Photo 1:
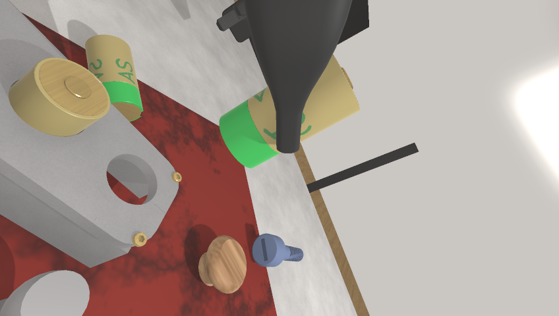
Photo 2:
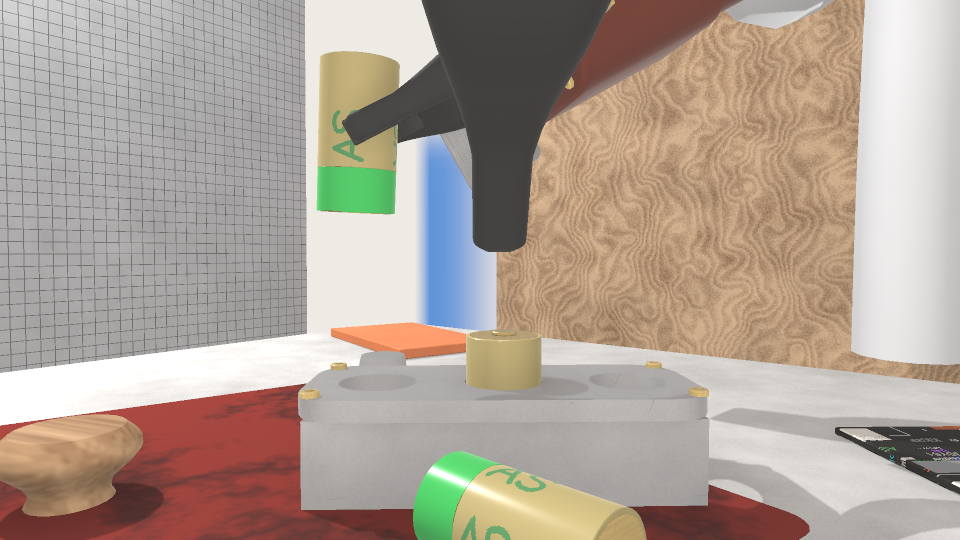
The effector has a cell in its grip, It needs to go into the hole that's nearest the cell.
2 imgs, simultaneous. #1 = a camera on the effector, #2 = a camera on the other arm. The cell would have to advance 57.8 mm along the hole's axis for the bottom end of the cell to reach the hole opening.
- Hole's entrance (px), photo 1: (134, 178)
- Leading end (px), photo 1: (238, 141)
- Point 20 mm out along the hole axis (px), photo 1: (163, 163)
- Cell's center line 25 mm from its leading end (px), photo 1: (287, 112)
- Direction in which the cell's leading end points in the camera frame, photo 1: [-0.85, 0.45, 0.29]
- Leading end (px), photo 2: (356, 212)
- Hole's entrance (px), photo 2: (378, 381)
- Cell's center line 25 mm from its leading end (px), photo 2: (358, 137)
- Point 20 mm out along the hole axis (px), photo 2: (378, 323)
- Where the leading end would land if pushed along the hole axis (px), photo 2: (356, 382)
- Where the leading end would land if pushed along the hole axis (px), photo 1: (145, 188)

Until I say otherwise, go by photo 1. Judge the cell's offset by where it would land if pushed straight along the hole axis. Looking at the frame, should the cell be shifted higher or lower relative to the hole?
Higher

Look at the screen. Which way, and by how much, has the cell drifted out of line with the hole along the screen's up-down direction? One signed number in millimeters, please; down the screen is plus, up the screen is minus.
+6.6 mm

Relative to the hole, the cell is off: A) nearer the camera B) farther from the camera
B

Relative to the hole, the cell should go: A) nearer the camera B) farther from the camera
A

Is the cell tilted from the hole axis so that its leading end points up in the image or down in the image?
Down

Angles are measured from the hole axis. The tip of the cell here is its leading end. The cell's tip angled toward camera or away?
toward

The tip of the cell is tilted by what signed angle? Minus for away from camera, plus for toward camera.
+2°

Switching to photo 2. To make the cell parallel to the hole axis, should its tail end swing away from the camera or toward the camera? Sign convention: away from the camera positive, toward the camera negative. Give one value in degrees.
4

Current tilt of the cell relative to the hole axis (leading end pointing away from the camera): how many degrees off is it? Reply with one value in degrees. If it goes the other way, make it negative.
4
